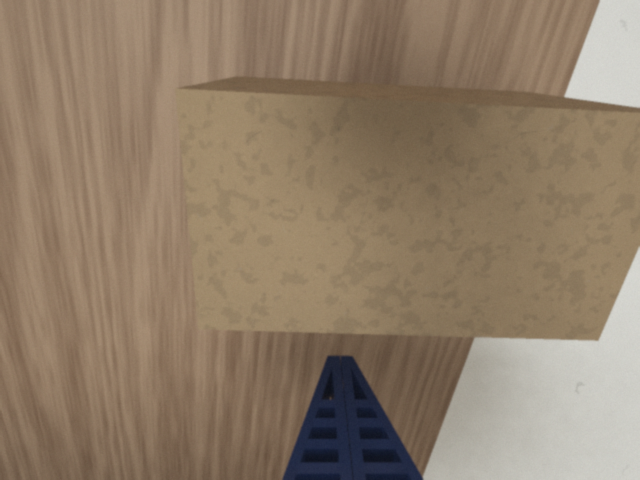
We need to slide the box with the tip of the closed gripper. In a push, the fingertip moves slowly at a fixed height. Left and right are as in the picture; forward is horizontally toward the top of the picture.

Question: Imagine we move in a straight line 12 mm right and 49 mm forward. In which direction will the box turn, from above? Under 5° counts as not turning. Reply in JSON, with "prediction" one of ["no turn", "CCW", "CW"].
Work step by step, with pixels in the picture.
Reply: The push goes from [339, 369] to [389, 224].
In the picture, it goes mostly up.
The center of mass is at [391, 189]. Projected to the push's height, it's at [399, 202].
The push's line passes through the center of mass.
Pushing up, through the center of mass, slides it with almost no turn.
Answer: {"prediction": "no turn"}

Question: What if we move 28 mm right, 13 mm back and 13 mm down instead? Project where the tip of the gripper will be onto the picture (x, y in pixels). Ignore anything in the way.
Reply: [413, 370]

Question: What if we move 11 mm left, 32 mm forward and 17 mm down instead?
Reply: [302, 254]
